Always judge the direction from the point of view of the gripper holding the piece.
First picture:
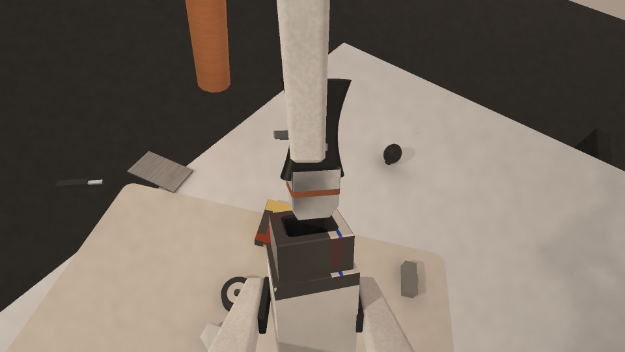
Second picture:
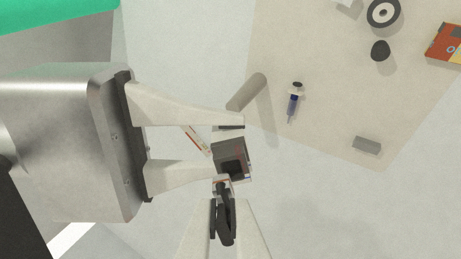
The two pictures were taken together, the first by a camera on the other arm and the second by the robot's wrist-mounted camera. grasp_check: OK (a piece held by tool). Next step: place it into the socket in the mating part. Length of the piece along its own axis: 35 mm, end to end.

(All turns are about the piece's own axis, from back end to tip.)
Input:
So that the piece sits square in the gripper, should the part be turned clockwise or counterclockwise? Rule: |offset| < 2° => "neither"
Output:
Clockwise
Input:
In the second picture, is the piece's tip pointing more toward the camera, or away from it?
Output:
Away
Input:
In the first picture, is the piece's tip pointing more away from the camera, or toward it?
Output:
Away
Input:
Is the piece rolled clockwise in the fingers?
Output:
No
